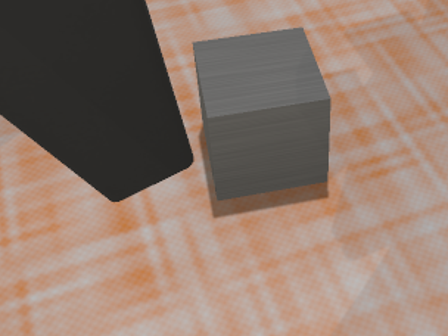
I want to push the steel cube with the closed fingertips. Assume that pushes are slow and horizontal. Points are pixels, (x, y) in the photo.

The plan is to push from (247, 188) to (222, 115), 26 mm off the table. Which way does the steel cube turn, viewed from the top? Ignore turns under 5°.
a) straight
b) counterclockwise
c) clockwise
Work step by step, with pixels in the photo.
In the photo, it goes mostly up.
The center of mass is at (260, 112). Projected to the push's height, it's at (259, 95).
The push's line passes left of the center of mass.
Pushing up, left of the center of mass, turns it clockwise.
Answer: c
